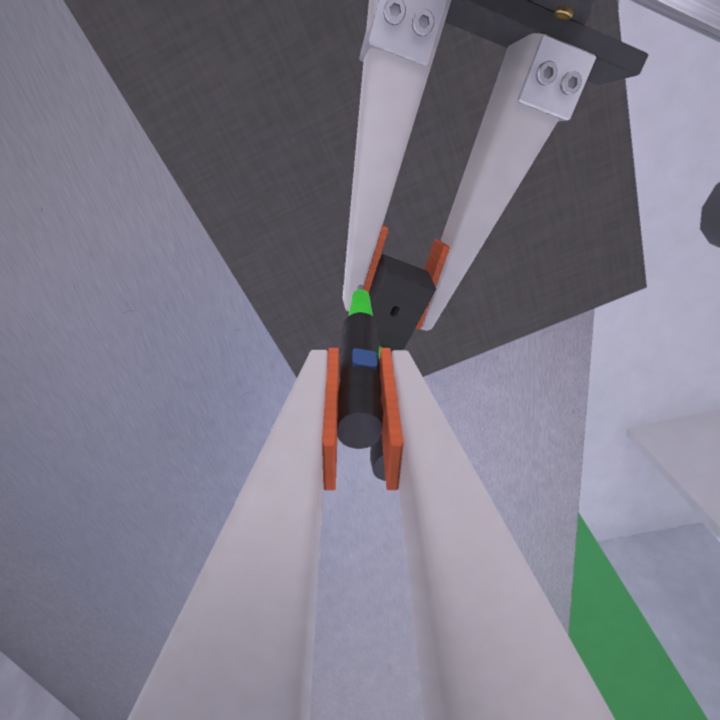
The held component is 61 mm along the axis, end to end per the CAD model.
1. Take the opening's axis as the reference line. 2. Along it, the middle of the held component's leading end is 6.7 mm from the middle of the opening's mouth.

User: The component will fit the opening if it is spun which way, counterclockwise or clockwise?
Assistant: clockwise
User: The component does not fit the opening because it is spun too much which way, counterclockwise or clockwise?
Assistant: counterclockwise
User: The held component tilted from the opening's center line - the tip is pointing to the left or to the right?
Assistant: Right
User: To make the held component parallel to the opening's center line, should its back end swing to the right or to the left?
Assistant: Right
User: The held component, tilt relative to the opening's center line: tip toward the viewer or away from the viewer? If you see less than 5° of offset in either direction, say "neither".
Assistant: neither
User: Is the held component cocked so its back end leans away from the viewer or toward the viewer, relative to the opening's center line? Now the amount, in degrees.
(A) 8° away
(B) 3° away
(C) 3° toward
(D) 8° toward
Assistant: B
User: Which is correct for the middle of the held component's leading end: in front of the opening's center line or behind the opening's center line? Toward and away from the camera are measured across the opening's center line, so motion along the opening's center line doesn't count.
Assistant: In front
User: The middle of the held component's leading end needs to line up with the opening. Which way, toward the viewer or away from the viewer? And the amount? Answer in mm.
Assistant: Away, 13 mm
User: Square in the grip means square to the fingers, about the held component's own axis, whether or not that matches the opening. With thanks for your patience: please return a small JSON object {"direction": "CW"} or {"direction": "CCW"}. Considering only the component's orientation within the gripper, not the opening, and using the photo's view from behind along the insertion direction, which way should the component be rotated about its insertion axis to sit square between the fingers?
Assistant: {"direction": "CCW"}
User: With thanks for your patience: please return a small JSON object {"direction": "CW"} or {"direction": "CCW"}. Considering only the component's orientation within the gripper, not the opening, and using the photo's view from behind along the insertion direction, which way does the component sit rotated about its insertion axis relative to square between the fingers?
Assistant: {"direction": "CW"}
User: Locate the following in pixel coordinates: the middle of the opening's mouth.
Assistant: [394, 311]
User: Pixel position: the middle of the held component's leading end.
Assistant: [360, 289]
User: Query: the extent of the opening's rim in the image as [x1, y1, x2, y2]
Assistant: [389, 305, 399, 316]
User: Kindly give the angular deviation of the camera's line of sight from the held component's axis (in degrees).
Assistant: 28°
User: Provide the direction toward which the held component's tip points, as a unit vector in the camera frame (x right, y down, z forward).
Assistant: [0.00, -0.60, 0.80]
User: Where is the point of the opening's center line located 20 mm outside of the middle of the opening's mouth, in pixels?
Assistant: [402, 341]
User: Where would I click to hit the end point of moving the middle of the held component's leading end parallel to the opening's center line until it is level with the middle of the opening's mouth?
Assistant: [359, 280]
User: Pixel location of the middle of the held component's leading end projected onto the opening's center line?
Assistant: [397, 320]
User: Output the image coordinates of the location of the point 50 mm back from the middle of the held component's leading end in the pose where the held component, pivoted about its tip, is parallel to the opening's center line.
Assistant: [371, 385]
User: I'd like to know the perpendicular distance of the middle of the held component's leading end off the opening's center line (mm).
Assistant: 17 mm
